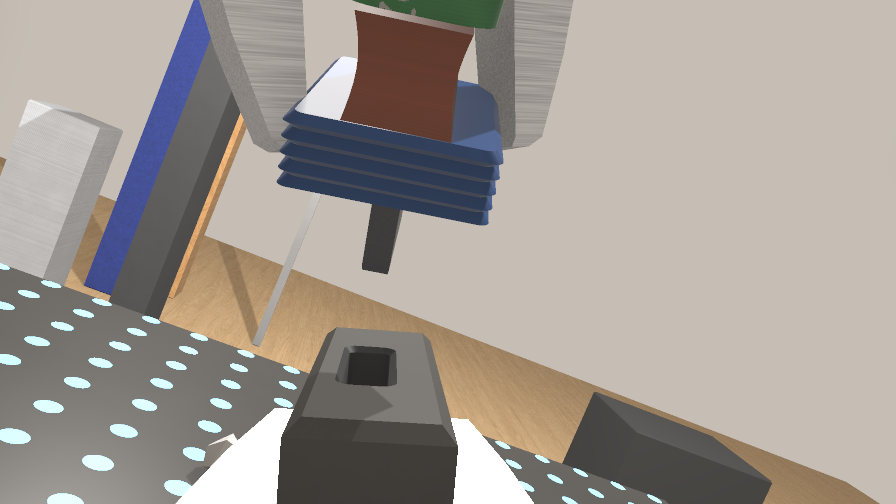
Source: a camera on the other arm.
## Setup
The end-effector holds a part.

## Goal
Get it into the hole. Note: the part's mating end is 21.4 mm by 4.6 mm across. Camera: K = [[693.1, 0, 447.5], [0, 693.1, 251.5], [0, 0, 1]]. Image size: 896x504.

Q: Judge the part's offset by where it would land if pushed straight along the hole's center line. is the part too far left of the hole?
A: no
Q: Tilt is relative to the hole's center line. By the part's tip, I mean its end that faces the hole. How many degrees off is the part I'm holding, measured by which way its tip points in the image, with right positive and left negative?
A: -5°
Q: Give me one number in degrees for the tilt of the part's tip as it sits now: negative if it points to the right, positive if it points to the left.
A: +5°
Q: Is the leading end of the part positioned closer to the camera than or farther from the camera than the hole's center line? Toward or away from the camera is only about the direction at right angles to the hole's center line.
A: Farther
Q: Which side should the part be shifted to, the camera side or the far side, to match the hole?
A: The camera side, 9.5 mm.
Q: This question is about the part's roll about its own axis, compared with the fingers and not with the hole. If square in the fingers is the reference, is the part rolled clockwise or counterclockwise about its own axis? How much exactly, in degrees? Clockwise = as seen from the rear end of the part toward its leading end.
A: 29 deg clockwise
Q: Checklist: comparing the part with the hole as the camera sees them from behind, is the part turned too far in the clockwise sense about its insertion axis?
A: Yes
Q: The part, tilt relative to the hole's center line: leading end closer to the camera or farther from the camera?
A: Farther
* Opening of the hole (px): [368, 363]
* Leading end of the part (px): [382, 245]
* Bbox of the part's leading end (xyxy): [361, 220, 399, 274]
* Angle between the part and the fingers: 27 deg
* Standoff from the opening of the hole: 19.5 mm
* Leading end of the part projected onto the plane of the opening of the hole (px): [373, 351]
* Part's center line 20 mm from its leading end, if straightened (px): [391, 134]
